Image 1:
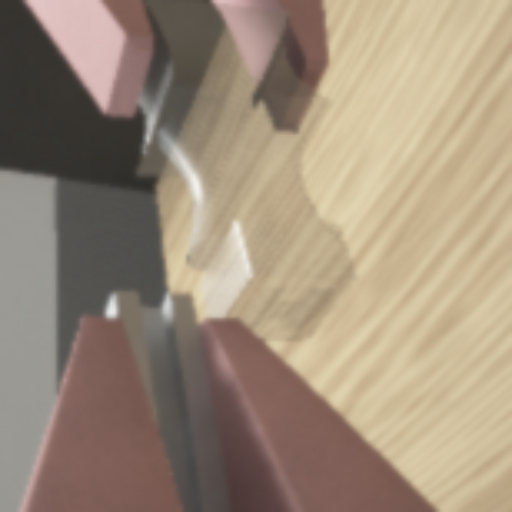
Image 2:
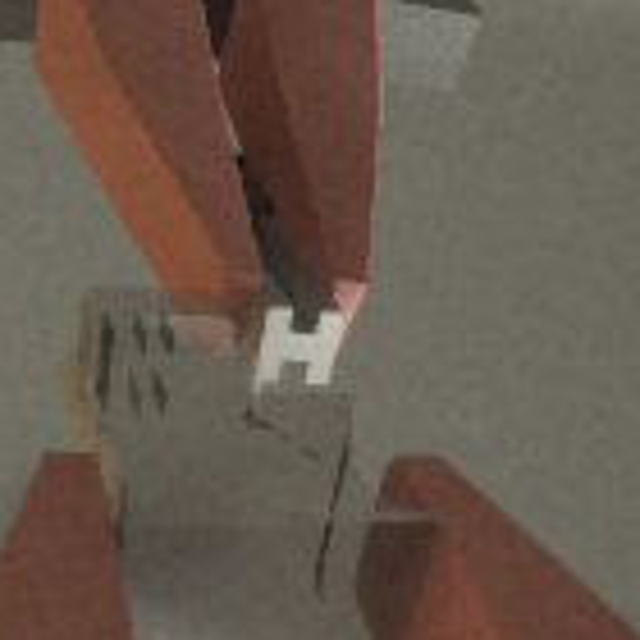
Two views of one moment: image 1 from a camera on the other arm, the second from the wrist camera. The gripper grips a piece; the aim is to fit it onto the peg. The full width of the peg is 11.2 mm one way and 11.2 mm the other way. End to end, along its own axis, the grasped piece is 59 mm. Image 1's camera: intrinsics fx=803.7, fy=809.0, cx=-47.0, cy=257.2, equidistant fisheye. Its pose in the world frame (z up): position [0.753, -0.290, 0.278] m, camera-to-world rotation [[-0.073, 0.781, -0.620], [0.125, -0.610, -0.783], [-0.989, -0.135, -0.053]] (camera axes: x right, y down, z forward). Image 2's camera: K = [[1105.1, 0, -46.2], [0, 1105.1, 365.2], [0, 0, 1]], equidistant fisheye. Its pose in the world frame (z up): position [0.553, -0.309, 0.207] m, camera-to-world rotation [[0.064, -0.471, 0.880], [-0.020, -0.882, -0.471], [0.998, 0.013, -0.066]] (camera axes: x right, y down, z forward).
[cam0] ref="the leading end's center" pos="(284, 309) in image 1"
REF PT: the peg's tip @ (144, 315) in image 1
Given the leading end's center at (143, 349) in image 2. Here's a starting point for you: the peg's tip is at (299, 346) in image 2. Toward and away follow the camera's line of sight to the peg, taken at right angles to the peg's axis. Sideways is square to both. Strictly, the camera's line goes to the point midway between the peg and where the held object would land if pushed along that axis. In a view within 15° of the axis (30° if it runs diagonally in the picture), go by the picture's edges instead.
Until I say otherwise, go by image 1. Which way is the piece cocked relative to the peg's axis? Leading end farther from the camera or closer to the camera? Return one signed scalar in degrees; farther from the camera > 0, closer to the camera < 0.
3
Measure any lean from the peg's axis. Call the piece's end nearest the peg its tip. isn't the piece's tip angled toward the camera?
no
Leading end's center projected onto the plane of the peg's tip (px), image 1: (286, 321)
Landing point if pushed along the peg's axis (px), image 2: (141, 343)
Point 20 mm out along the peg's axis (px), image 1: (126, 208)
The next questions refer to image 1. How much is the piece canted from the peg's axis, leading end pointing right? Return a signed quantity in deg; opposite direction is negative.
0
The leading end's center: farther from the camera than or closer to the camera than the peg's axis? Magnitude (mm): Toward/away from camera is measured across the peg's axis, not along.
Farther, 10 mm
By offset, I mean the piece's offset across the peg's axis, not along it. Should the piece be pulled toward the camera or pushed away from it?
pulled
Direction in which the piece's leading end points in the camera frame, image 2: [-0.04, -0.43, 0.90]
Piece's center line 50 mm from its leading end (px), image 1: (212, 78)
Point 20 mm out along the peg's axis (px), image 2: (342, 420)
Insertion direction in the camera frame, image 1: [-0.01, 0.79, -0.62]
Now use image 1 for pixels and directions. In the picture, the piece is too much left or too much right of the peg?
Too much right
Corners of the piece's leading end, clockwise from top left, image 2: (82, 285), (216, 288), (200, 410), (71, 409)
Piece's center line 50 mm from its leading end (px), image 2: (240, 568)
